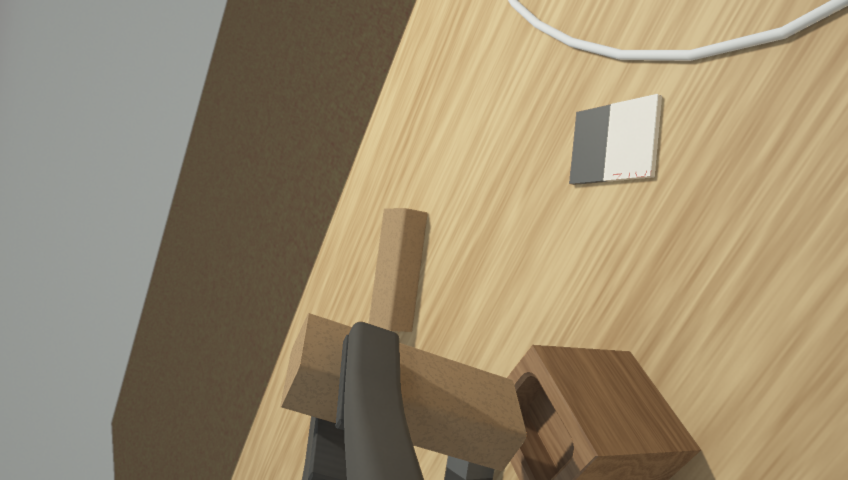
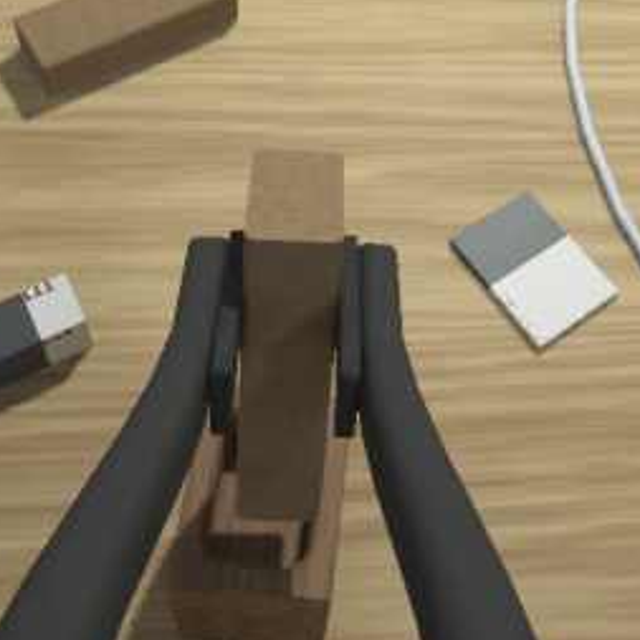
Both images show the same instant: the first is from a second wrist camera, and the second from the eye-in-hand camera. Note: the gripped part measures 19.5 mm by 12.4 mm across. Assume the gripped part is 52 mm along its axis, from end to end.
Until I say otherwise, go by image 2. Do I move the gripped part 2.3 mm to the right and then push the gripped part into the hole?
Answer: Not yet. That move goes the wrong way. Tilt the gripped part's rear end 21° nearer to the camera, pivoting on its tip. Turn it 5° clockwise, as seen from its rear end. Move the gripped part 2.3 mm to the left. Then push it straight in.
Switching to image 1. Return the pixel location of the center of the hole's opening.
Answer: (533, 428)
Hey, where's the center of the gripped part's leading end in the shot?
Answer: (507, 423)
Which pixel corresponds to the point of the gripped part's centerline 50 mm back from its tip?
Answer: (305, 361)
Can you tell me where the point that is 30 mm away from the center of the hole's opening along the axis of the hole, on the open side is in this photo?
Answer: (433, 431)
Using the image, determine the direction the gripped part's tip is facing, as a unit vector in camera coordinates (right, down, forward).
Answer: [0.91, 0.34, 0.25]
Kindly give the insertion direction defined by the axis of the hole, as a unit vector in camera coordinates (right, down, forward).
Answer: [0.83, 0.14, 0.54]
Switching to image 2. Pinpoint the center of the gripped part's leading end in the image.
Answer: (280, 465)
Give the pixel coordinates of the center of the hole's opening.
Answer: (265, 485)
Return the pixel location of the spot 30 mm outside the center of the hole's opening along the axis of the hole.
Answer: (265, 415)
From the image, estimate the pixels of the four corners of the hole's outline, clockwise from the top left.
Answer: (228, 409), (324, 420), (305, 568), (201, 556)
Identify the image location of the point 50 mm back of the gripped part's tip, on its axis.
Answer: (296, 207)
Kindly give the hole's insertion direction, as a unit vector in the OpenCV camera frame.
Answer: [-0.10, 0.64, 0.76]
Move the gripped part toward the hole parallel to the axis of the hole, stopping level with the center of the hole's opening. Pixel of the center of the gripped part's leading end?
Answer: (280, 487)
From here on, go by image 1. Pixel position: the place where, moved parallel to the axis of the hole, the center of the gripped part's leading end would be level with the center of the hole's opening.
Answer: (538, 423)
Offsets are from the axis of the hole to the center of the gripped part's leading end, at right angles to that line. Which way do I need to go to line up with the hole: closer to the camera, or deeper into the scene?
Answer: Deeper into the scene.
